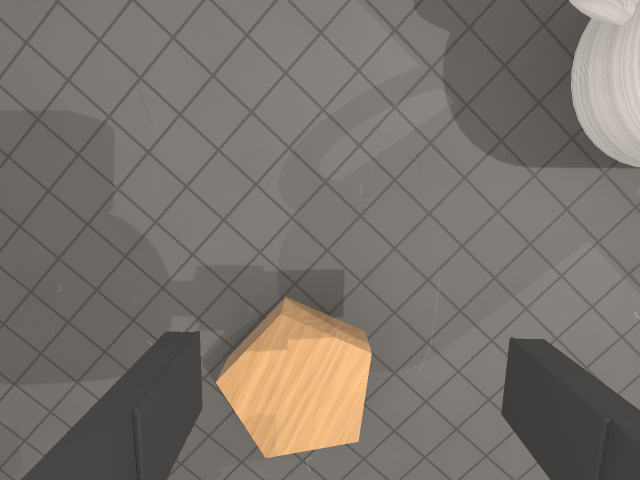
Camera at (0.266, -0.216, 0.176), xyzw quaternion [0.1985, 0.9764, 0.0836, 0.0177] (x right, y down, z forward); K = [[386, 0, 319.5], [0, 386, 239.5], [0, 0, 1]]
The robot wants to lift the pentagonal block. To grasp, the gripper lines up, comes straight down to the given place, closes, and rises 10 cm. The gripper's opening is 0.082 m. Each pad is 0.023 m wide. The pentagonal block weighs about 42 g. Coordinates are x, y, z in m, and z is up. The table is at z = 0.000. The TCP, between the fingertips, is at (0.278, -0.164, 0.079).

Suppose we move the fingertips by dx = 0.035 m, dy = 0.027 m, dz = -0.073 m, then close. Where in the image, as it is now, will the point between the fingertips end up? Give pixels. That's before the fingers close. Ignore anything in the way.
(293, 370)

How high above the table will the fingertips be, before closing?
0.007 m

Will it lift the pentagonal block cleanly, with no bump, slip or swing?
Yes.
